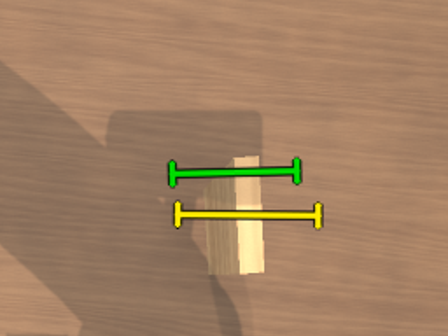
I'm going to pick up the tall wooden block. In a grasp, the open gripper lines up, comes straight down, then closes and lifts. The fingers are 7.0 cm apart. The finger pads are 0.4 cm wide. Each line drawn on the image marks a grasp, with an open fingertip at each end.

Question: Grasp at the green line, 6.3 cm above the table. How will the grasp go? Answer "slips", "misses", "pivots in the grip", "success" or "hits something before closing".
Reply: success
